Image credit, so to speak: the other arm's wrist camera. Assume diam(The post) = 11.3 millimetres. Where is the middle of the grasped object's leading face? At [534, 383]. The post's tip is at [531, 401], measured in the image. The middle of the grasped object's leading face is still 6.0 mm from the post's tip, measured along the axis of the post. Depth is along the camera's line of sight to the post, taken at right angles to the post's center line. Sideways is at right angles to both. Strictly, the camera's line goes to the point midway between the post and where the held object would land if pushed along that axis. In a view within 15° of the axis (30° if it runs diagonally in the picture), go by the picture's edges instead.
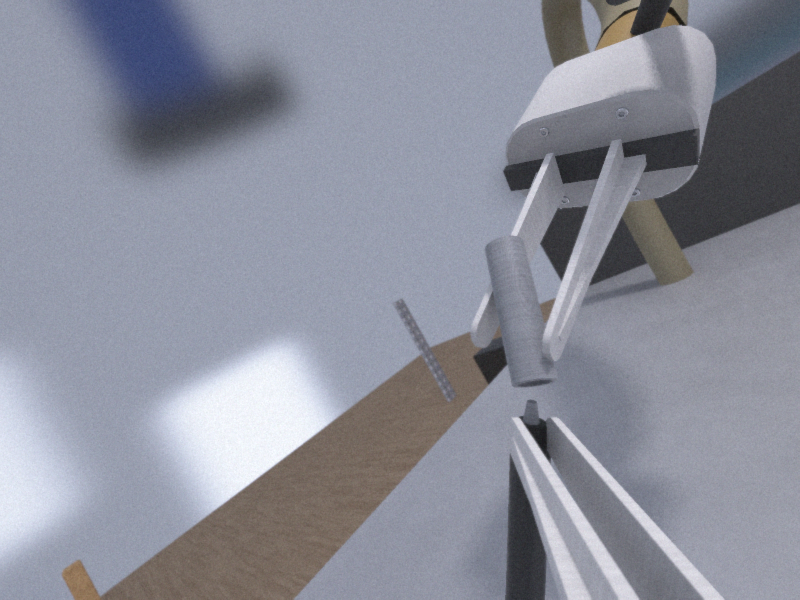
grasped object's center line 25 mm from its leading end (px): [520, 317]
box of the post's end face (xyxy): [526, 399, 537, 403]
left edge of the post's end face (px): [526, 400]
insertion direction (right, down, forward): [0.00, 0.99, 0.11]
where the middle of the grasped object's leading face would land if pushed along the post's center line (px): [534, 399]
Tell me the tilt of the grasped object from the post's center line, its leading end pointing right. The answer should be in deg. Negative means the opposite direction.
14
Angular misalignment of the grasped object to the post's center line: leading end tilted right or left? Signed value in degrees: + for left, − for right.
-14
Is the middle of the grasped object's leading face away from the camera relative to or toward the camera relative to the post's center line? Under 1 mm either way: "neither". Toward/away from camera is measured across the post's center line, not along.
away
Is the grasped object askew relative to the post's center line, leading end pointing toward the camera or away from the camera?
toward
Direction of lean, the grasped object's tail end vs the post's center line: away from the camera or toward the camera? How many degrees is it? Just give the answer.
26 degrees away
